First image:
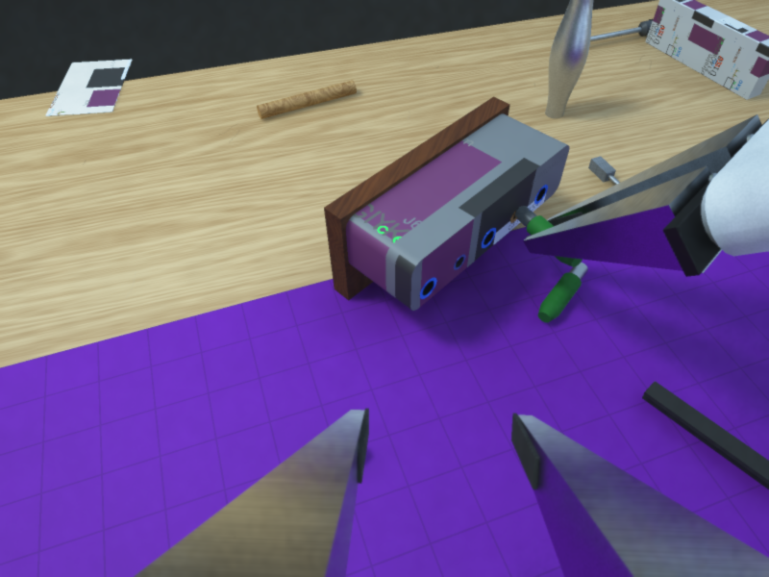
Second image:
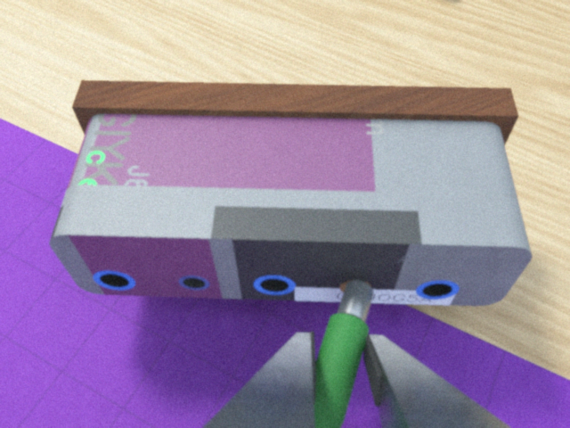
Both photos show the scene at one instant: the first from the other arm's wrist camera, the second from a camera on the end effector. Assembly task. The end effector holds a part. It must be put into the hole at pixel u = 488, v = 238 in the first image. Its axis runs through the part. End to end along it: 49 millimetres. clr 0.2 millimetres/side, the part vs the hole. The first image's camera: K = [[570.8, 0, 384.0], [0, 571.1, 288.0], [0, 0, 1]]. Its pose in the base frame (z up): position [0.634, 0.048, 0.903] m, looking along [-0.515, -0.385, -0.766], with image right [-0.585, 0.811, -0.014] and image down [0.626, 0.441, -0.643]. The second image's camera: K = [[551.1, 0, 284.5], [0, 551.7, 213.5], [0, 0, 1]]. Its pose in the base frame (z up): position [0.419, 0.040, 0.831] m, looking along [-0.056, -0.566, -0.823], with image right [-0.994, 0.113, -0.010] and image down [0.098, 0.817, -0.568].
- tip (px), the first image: x=519, y=210
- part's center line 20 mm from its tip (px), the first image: x=541, y=230
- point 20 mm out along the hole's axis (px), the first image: x=517, y=255
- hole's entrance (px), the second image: x=274, y=285
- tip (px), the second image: x=360, y=285
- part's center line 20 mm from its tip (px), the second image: x=343, y=342
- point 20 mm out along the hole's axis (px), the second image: x=271, y=345
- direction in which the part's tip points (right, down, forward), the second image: [0.33, -0.74, 0.58]
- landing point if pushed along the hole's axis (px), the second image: x=360, y=282
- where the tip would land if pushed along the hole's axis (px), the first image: x=518, y=210
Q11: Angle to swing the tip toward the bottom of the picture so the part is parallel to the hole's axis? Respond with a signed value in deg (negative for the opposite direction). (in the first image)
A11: +10
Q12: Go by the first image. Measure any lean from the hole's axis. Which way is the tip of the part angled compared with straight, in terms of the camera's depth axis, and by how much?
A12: Away from the camera, 14°
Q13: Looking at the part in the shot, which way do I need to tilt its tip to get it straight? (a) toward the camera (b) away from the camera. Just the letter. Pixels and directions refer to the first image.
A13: a
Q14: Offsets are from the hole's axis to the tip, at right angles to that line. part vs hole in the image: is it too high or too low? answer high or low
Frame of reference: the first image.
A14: high
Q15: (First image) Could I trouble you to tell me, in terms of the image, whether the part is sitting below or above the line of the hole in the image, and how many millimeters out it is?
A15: Above, 22.0 mm
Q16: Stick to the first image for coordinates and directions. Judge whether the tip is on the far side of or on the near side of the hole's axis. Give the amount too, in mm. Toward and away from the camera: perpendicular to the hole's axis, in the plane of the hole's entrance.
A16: 16.0 mm to the far side
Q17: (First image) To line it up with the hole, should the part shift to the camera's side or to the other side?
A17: the camera's side
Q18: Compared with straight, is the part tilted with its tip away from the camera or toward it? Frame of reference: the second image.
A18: It's tilted with its tip away from the camera.
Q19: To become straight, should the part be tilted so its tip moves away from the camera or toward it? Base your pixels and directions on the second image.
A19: It should be tilted so its tip moves toward the camera.
